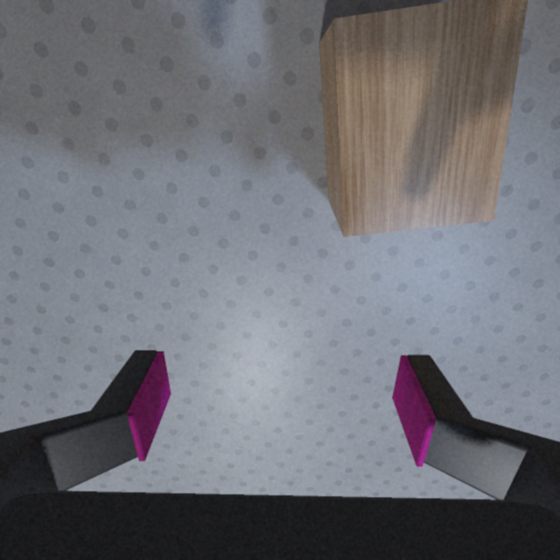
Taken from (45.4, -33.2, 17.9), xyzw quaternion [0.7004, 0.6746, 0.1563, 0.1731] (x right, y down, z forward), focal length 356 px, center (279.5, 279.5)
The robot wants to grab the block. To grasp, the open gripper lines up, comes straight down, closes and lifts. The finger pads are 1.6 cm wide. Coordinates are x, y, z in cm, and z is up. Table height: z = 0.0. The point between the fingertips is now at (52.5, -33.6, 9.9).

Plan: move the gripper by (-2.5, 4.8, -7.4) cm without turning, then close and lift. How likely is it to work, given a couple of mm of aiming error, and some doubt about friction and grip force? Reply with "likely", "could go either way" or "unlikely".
could go either way

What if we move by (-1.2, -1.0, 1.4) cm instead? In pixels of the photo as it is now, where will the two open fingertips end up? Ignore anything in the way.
(102, 377) and (376, 381)
